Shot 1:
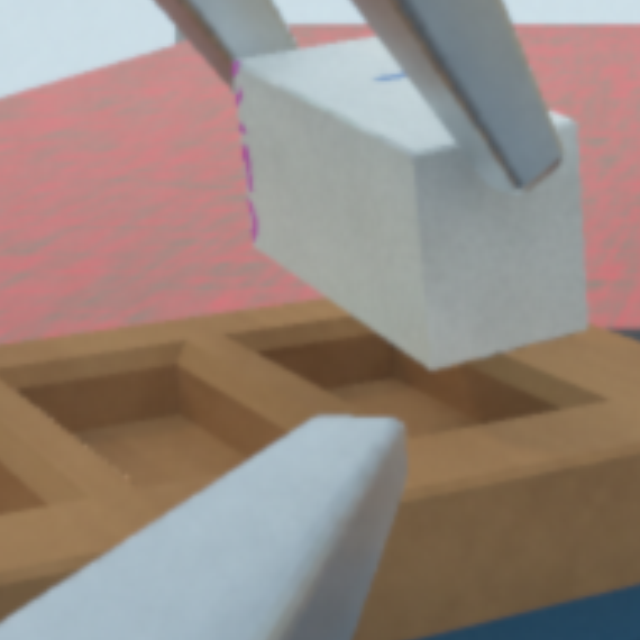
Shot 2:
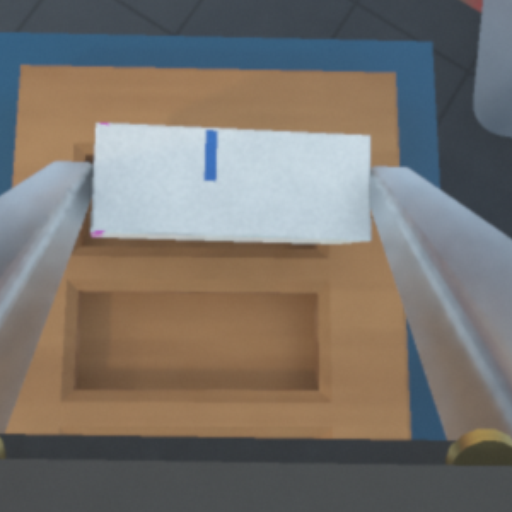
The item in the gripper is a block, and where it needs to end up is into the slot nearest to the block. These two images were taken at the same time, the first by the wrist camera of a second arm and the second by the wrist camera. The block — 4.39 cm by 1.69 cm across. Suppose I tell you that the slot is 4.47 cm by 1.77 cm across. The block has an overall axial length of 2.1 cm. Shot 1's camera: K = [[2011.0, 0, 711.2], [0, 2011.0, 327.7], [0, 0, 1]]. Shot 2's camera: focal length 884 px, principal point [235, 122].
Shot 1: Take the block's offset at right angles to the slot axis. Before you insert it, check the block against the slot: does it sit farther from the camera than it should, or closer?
Closer

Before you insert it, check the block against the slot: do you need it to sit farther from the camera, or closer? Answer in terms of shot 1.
Farther

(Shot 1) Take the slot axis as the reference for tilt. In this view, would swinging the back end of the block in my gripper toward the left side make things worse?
Yes

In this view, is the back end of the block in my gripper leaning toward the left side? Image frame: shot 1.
Yes

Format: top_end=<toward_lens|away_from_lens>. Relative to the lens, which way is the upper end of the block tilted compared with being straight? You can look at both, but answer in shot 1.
top_end=toward_lens

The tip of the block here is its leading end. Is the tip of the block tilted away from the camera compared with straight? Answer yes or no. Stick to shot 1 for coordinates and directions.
yes

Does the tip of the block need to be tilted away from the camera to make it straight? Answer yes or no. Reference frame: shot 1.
no

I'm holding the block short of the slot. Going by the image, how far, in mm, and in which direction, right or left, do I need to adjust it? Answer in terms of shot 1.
1.0 mm, left

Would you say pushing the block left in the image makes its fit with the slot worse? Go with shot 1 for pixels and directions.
No
